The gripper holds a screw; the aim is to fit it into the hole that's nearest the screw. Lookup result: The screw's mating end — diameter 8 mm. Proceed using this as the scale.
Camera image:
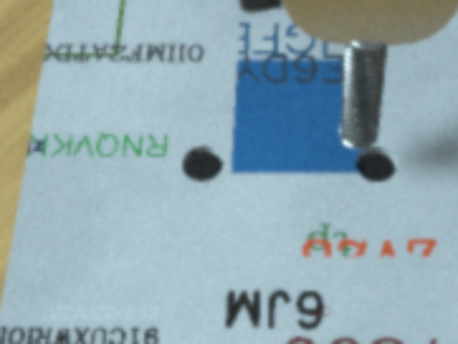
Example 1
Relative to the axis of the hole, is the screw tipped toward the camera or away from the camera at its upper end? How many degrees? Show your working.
Bottom at (359, 136)
30 mm back along its center line: (369, 14)
If it were straight, that would be at (365, 42)
The difference has a component of 30.2 px away from the camera
At about 4.52 px/mm, that's 30.2 / 4.52 = 6.7 mm
Its upper end leans asin(6.7 / 30) = 13° that way, so its bottom points toward the camera
Answer: 13 degrees away
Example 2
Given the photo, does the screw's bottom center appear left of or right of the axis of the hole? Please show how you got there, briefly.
Bottom at (359, 136), hole at (376, 164)
Gap along the axis ≈ 11.1 mm
Pushed straight in, it lands at (357, 164)
Its miss has a component of 19.1 px left
Scale that way ≈ 4.56 px/mm
Offset = 19.1 / 4.56 = 4.2 mm
Answer: left
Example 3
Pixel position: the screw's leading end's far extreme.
(360, 123)
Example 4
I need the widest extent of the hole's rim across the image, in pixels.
41
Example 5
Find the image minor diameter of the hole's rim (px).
36
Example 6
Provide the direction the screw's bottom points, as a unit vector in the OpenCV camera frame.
[-0.03, 0.60, 0.80]
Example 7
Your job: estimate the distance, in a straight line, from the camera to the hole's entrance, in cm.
18.6 cm
